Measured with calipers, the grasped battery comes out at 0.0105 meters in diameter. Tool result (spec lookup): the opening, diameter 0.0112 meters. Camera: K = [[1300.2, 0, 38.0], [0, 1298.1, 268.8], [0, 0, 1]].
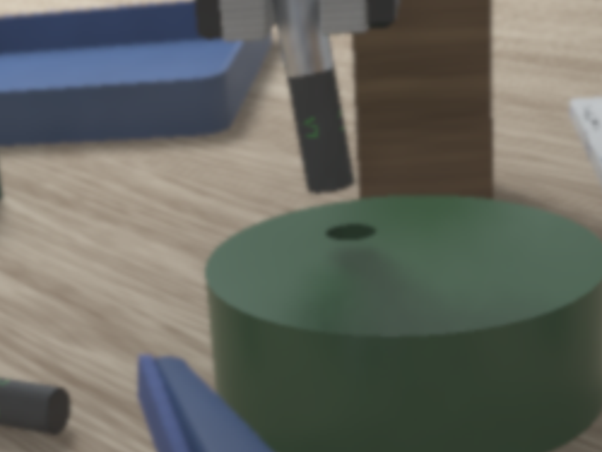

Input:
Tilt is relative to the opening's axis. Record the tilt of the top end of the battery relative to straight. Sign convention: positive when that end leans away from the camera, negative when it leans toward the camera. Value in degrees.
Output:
5.4°

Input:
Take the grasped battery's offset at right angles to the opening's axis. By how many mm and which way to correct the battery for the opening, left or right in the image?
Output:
3.7 mm right

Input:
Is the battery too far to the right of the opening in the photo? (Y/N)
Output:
N

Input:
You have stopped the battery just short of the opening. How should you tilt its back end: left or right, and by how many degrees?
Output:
Right, 6.9°
